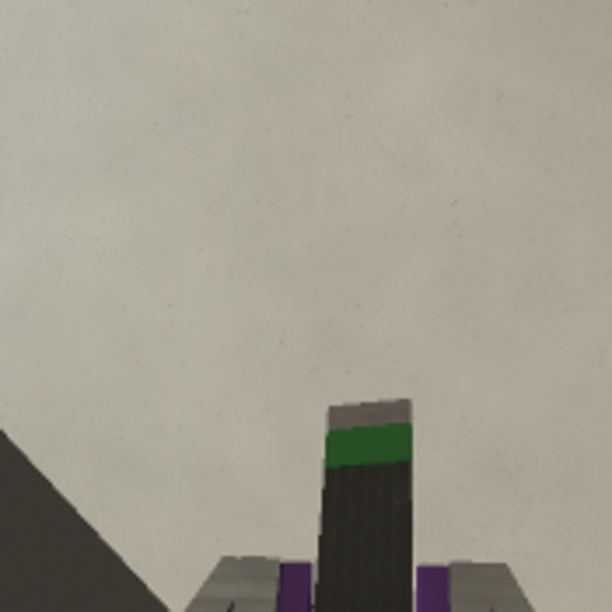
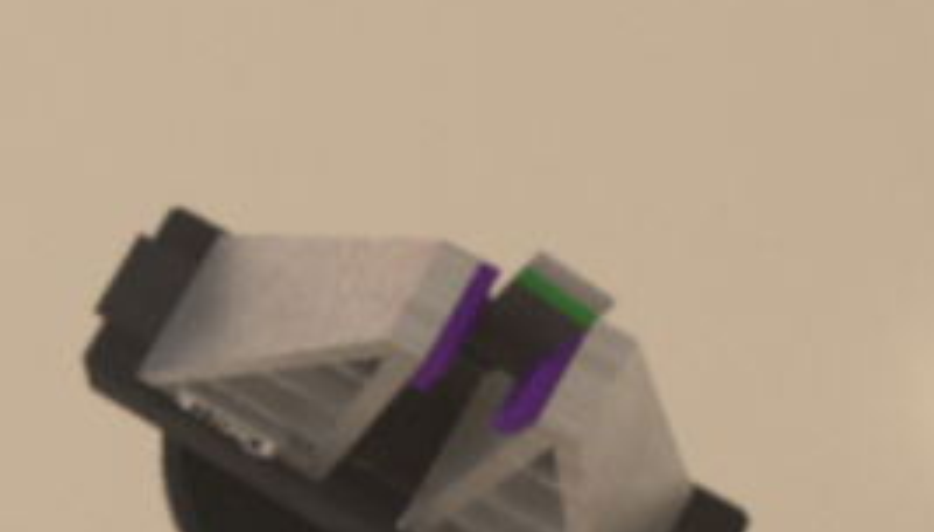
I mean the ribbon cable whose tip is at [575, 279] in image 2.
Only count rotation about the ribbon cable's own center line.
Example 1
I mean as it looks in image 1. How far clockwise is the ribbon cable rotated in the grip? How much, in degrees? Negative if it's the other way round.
-9

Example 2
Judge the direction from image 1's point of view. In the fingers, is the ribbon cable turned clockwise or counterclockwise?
counterclockwise
